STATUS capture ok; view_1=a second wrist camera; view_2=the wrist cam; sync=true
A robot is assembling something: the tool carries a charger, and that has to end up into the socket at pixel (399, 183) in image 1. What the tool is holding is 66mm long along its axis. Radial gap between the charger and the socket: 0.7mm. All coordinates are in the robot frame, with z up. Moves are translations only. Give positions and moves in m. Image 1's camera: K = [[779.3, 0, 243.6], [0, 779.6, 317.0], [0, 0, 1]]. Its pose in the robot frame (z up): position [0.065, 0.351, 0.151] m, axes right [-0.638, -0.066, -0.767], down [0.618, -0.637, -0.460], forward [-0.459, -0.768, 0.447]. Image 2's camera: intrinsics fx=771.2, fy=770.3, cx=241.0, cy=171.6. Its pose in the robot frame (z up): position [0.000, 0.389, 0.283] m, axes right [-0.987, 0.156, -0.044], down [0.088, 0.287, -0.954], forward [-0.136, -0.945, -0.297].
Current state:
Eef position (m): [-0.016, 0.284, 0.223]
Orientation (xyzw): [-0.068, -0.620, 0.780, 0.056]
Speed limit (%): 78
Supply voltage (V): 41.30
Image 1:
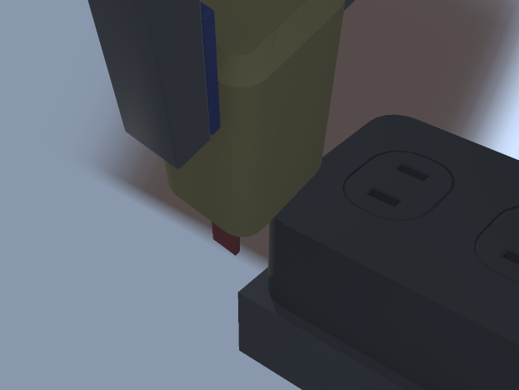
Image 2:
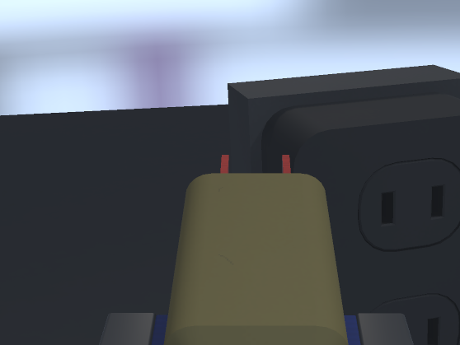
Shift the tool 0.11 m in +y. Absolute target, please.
[-0.016, 0.394, 0.223]
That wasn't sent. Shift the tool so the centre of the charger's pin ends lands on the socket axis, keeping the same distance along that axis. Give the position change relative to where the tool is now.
[-0.039, -0.004, -0.015]
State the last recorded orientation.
[-0.068, -0.620, 0.780, 0.056]
